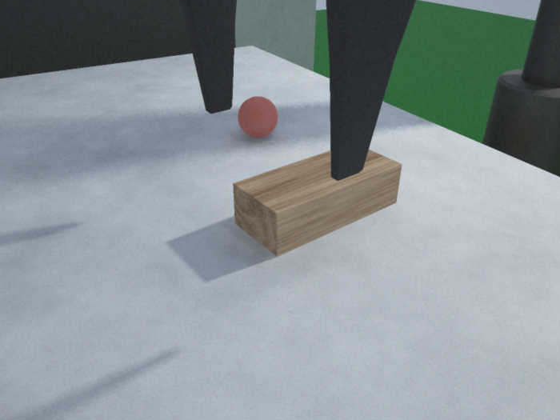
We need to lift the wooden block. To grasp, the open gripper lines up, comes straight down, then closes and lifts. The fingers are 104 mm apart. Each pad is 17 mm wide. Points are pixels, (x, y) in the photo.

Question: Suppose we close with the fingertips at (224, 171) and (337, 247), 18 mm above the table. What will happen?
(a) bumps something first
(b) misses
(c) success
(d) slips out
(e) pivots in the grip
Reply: c
